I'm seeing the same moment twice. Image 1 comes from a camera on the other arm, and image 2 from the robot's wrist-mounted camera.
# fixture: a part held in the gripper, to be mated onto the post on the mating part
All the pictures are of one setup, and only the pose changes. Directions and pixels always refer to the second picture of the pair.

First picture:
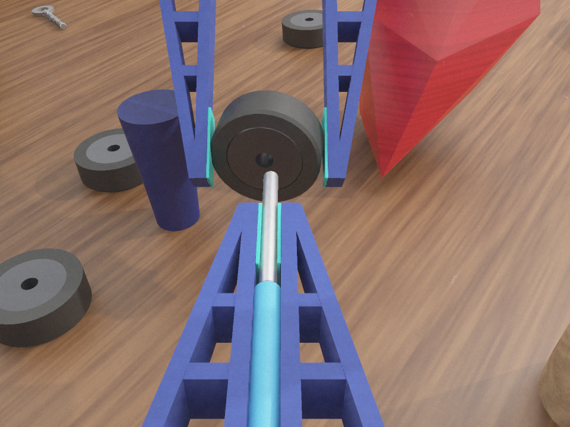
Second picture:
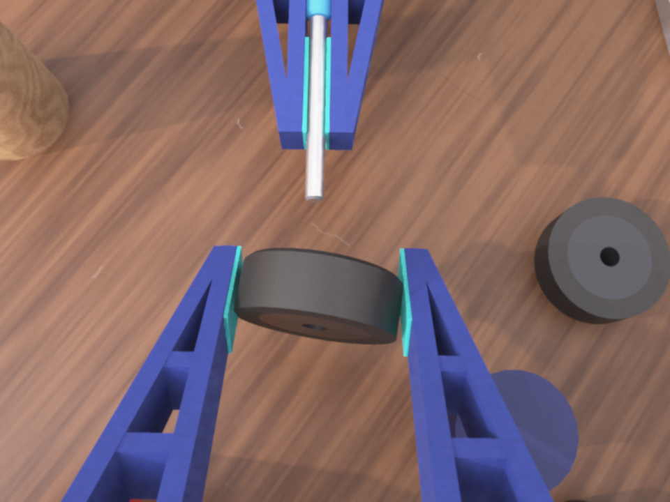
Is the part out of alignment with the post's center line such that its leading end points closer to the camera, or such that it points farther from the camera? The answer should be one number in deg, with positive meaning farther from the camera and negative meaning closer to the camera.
2.3
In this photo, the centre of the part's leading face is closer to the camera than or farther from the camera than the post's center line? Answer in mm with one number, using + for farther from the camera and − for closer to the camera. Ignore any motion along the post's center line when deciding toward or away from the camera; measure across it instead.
3.6
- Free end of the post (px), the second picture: x=314, y=200

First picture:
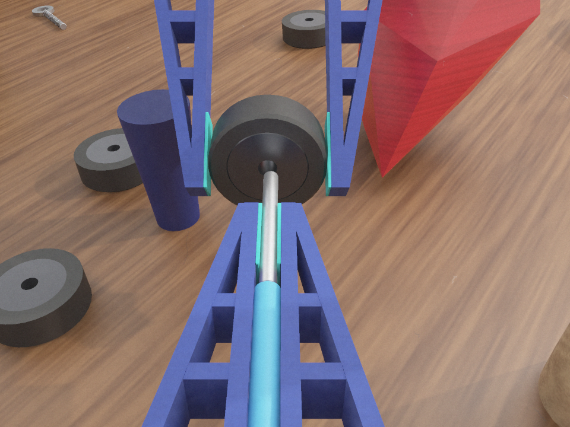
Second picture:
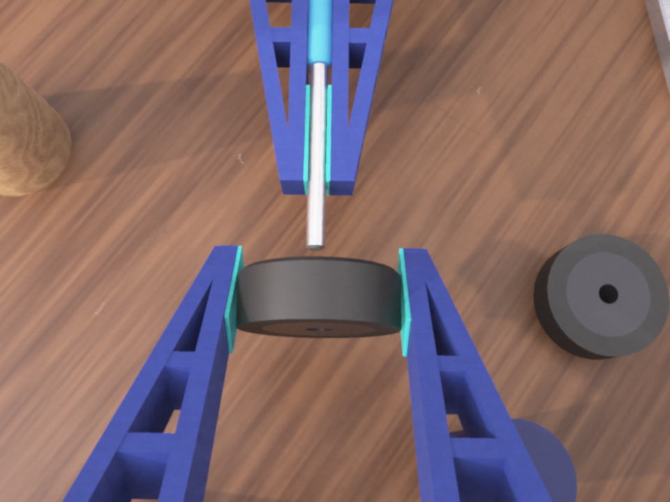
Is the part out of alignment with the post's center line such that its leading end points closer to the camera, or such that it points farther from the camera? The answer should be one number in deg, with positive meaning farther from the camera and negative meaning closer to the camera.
0.0
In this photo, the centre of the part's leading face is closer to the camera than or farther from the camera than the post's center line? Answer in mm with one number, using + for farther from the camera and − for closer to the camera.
0.7
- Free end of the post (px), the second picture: x=315, y=249
